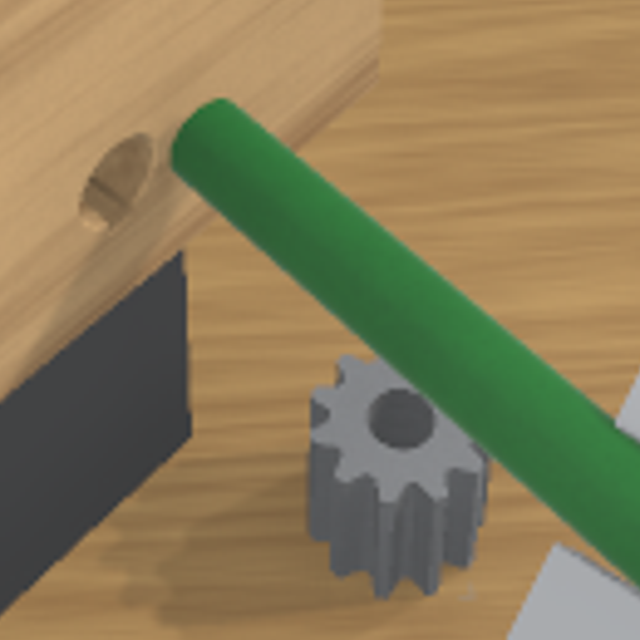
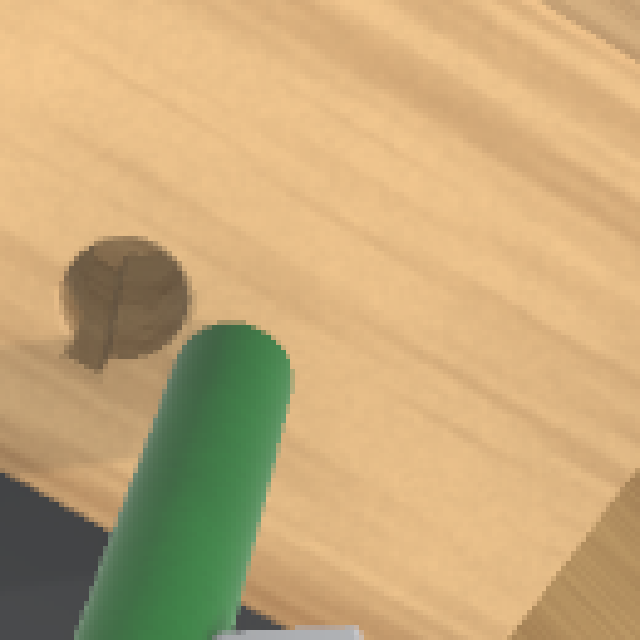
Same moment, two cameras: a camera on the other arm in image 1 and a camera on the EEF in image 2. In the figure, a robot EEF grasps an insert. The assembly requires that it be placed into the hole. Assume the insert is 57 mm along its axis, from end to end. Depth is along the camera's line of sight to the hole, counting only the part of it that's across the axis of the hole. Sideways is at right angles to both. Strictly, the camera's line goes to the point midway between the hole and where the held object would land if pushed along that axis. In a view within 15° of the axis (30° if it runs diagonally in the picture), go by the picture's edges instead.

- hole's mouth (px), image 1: [119, 181]
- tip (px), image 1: [204, 137]
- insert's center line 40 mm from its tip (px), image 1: [542, 429]
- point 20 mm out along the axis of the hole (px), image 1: [289, 311]
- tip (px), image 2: [233, 379]
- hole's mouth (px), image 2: [123, 301]
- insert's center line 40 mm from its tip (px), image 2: [155, 631]
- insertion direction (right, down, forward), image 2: [0.04, -0.47, 0.88]
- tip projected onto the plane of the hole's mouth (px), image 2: [233, 369]
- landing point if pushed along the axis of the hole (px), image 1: [190, 128]
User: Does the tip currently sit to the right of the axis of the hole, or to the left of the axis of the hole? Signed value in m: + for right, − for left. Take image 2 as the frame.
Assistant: 0.0080
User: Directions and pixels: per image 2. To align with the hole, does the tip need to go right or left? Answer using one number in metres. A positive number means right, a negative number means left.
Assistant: -0.0080
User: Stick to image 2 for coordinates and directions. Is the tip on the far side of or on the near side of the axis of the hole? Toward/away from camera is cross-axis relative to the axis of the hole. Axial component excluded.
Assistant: far side
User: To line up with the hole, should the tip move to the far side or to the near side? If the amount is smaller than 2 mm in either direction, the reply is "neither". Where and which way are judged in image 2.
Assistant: near side
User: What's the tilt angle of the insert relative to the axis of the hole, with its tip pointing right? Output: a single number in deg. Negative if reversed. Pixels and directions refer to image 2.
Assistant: 5
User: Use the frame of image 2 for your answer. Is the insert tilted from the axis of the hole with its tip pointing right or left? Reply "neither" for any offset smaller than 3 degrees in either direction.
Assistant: right
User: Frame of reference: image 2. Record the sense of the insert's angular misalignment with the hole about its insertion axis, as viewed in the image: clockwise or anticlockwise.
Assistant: anticlockwise
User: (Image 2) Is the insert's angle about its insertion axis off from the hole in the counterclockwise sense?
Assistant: Yes.
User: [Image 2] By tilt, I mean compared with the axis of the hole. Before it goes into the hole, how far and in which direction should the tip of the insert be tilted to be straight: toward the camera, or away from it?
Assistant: 3° toward the camera
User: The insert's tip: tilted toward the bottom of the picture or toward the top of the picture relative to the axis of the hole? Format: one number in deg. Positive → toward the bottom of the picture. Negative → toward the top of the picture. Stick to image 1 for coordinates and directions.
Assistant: -4
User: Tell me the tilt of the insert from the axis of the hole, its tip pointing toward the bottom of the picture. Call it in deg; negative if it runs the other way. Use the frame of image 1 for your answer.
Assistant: -4
